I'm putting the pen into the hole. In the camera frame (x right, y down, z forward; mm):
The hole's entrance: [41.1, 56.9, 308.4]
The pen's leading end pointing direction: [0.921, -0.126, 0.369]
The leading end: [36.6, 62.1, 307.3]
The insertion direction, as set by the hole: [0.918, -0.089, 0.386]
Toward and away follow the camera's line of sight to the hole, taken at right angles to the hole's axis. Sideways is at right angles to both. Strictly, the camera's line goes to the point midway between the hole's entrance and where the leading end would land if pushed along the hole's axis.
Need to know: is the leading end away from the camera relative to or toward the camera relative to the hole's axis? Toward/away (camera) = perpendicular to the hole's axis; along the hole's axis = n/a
away
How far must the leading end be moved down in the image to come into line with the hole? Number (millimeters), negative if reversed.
-4
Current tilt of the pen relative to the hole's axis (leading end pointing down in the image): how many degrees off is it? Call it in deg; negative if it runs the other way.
-2
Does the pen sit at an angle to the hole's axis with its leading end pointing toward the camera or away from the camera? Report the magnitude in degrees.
toward, 1°
